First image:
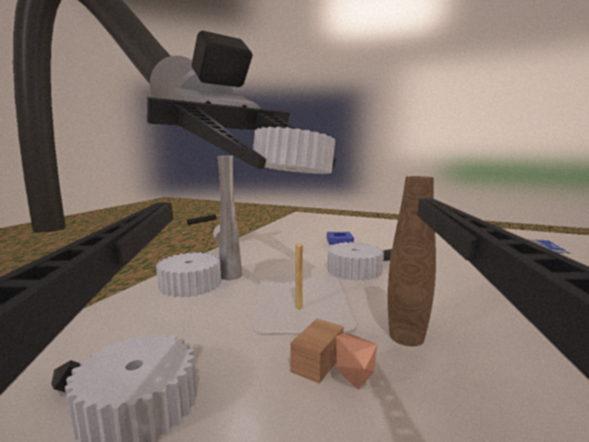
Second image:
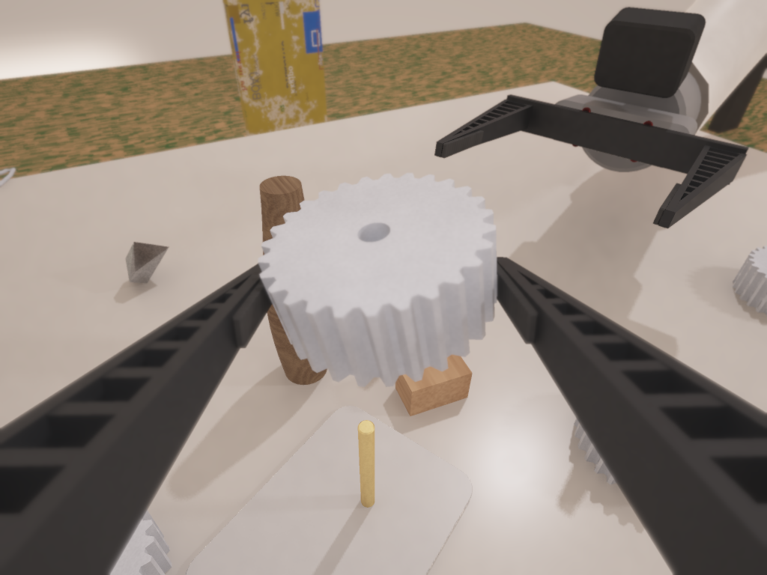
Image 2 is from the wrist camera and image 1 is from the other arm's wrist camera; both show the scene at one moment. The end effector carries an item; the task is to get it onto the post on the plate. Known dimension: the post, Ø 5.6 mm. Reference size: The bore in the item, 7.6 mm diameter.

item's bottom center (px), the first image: (291, 168)
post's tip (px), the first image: (299, 244)
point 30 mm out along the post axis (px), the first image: (299, 203)
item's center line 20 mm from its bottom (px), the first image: (294, 138)
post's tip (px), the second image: (366, 426)
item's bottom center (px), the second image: (389, 300)
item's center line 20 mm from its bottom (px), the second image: (374, 237)
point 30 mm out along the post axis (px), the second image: (364, 364)
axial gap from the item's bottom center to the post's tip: 0.054 m
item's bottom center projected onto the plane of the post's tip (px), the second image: (386, 426)
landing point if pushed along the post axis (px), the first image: (291, 246)
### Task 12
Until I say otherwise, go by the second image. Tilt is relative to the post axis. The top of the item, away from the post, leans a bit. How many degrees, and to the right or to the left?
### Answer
10° to the left
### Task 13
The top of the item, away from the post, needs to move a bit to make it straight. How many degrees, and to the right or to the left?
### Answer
10° to the right
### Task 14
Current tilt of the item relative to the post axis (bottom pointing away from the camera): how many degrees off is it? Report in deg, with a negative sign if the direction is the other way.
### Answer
2
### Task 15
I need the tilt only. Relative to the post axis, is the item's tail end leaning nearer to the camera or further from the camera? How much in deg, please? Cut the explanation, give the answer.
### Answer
nearer, 2°
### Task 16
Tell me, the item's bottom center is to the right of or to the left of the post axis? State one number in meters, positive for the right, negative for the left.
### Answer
0.007
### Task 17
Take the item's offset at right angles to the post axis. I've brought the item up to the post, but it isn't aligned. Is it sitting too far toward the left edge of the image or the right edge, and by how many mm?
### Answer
The right edge, 7 mm
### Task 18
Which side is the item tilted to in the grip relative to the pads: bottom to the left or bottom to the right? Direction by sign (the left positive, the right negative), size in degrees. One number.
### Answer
-9
